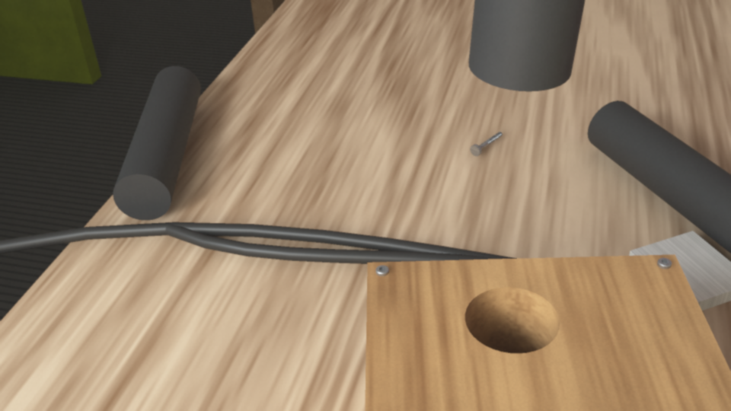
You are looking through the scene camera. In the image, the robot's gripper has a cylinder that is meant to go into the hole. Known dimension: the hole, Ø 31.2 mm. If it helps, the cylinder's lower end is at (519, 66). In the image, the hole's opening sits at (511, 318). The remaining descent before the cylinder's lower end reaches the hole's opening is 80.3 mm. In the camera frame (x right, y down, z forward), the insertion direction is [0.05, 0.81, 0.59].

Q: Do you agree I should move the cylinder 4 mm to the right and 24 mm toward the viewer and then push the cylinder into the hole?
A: Not yet. Swing the cylinder's upper end 3 degrees to the left, pivoting on its bottom. Then make that move, and slide it straight in.
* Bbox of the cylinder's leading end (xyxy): [468, 44, 571, 91]
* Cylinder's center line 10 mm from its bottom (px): (524, 35)
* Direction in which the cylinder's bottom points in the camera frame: [-0.01, 0.80, 0.60]
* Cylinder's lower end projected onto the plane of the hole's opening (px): (503, 270)
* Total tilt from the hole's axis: 3 degrees
